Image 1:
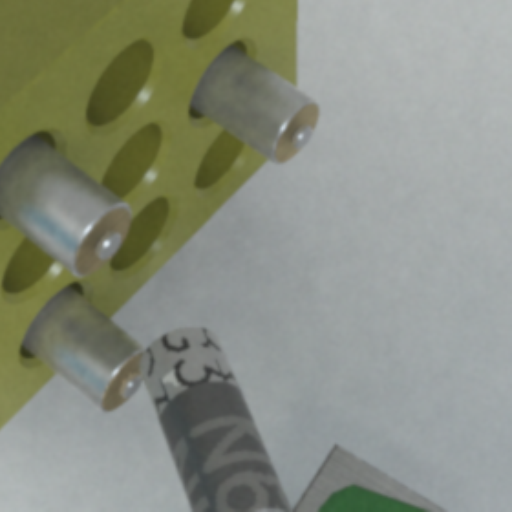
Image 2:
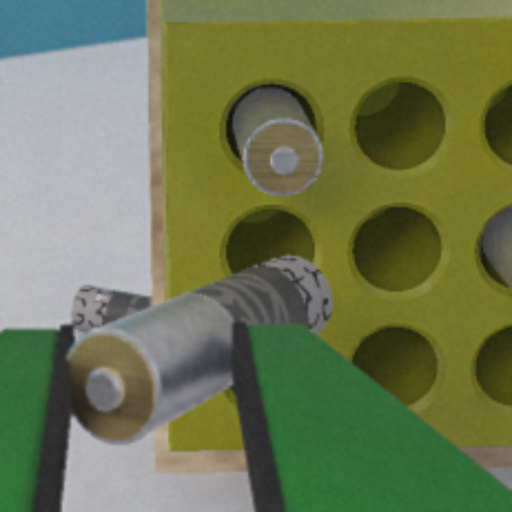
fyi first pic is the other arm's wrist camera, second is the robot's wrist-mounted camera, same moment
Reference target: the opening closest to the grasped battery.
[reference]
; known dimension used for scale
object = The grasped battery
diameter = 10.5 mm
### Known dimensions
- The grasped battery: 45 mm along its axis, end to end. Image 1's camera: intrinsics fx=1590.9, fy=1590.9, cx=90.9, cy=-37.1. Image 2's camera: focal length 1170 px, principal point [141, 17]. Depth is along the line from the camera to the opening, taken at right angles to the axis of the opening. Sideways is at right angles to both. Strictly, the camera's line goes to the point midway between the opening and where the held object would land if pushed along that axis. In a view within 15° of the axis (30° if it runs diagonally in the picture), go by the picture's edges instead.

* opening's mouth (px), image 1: [41, 256]
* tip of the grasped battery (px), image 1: [179, 354]
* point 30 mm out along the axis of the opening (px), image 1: [214, 395]
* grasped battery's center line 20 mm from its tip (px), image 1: [233, 489]
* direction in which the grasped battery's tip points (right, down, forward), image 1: [-0.26, -0.57, 0.78]
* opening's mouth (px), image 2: [271, 254]
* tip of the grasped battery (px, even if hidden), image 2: [293, 297]
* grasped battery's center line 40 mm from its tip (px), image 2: [130, 376]
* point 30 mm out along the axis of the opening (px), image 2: [299, 348]
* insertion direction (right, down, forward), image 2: [0.00, -0.18, 0.98]
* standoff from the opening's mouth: 0.0247 m
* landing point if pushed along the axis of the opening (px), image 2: [270, 226]
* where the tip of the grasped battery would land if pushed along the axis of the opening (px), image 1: [37, 241]
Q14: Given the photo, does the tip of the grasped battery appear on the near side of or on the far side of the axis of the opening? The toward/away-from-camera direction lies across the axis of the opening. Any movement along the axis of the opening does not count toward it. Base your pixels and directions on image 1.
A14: near side
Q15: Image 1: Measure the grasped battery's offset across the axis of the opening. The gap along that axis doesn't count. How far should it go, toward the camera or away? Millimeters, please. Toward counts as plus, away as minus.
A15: -3.9 mm
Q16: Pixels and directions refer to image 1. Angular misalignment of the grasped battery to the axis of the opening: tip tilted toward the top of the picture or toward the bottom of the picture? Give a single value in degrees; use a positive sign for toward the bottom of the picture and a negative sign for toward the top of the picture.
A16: -24
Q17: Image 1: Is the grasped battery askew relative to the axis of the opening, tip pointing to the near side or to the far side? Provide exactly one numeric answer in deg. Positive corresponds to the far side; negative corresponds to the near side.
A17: 22
